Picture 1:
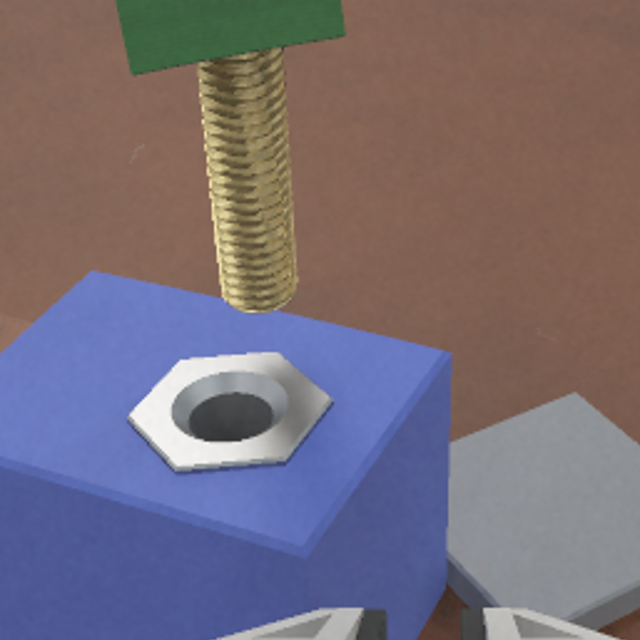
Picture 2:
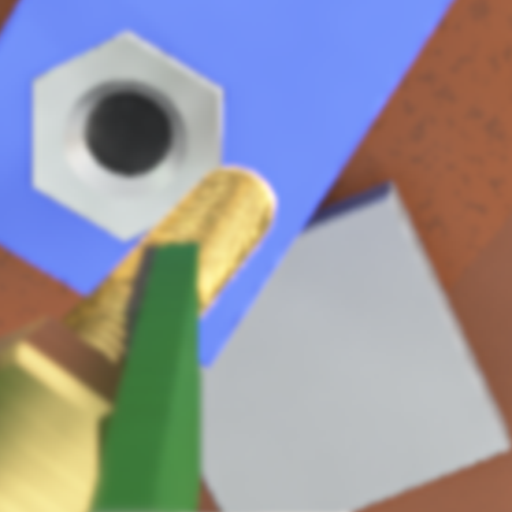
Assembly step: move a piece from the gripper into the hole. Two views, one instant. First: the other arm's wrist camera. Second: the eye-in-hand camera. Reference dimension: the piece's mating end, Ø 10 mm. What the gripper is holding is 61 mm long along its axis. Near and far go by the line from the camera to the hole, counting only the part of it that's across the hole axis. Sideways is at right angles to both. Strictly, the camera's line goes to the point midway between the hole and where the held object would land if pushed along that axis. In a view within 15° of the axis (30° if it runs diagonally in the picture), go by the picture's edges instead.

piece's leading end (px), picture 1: [259, 290]
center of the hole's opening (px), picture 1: [229, 405]
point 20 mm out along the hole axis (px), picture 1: [214, 270]
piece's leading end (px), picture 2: [235, 205]
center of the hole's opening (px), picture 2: [125, 139]
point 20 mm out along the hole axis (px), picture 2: [92, 196]
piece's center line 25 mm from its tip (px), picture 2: [163, 287]
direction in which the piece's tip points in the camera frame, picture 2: [0.21, -0.17, 0.96]
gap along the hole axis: 7.8 mm
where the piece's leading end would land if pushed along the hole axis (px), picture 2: [242, 183]
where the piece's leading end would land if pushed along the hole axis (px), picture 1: [263, 339]
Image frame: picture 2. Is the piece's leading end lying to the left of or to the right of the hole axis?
right
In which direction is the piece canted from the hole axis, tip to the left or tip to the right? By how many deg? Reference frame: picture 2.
10 deg right
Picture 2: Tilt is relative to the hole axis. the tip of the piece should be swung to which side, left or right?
left
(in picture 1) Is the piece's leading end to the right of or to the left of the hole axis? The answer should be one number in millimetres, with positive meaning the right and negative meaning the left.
+5.3
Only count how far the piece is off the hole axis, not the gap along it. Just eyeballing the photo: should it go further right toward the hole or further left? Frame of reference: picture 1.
It should go further left.
